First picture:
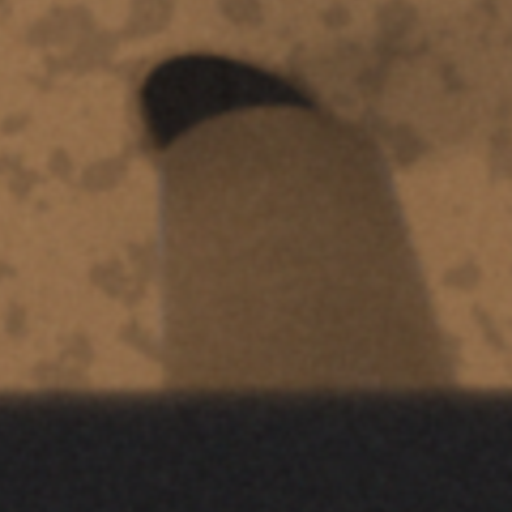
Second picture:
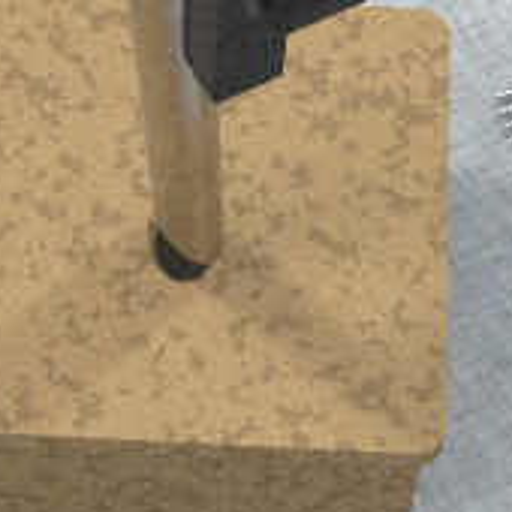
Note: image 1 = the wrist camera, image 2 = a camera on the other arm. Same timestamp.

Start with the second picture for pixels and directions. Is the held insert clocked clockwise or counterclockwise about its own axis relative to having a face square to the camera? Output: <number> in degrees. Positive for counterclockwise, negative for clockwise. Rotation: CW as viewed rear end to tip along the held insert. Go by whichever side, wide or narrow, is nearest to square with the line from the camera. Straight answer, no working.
+24

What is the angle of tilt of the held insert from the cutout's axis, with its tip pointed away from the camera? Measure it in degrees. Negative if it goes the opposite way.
+10

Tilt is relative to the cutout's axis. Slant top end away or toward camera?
away

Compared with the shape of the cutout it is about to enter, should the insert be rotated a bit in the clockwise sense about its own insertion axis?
Yes

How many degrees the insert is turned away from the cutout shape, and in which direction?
32° counterclockwise

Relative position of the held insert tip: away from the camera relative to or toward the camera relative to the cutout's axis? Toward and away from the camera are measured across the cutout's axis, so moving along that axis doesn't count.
toward

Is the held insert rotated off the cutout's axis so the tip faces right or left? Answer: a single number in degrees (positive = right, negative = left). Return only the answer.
+1
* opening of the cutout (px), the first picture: (244, 140)
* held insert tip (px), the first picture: (272, 169)
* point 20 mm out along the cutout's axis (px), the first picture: (213, 186)
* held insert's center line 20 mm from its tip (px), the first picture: (286, 249)
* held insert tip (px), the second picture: (188, 219)
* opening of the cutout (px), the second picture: (185, 232)
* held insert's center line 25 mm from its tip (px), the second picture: (181, 142)
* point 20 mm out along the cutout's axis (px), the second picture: (183, 155)
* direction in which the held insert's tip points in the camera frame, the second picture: [-0.03, 0.20, 0.98]
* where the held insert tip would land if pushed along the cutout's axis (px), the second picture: (189, 247)
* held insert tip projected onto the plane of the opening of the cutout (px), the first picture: (282, 152)

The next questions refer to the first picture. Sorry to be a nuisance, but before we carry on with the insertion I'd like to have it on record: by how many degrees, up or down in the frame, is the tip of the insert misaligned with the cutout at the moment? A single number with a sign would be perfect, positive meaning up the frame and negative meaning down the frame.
+6°

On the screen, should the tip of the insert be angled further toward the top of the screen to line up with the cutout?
No
